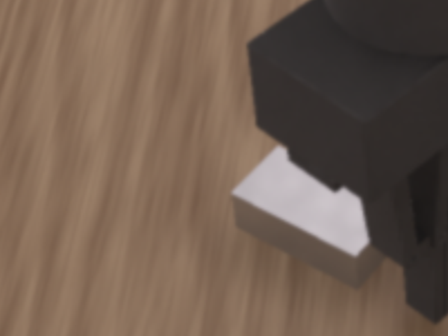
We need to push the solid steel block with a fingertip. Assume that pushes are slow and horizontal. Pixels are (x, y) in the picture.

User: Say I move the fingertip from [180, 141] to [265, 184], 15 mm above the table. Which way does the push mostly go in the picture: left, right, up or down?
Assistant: right

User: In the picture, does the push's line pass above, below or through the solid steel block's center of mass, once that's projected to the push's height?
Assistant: Through it

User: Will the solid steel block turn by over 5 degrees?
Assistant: No.
